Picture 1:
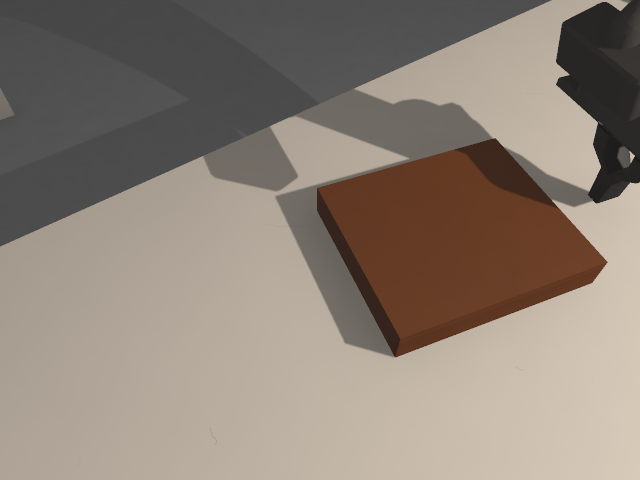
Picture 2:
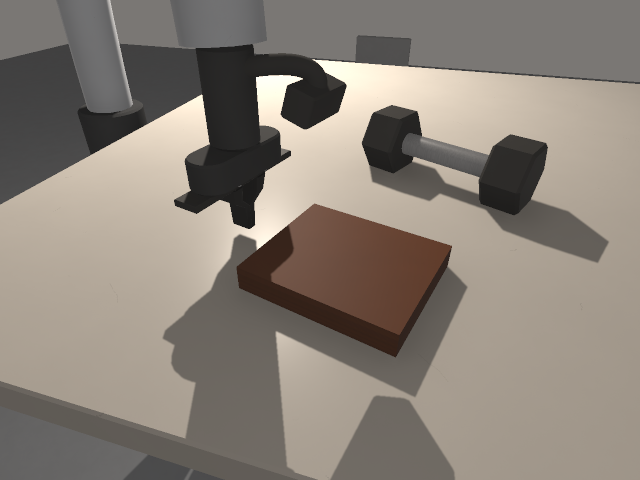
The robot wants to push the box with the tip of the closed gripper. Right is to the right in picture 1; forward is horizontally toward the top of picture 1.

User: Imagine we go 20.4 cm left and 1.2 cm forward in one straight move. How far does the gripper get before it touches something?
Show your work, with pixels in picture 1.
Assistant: Path of the gripper's tip: (603, 195) to (287, 178)
Height above the table: 0.9 cm to 0.9 cm
After 3.9 cm, a finger hits the box at (539, 186).
Answer: About 3.9 cm
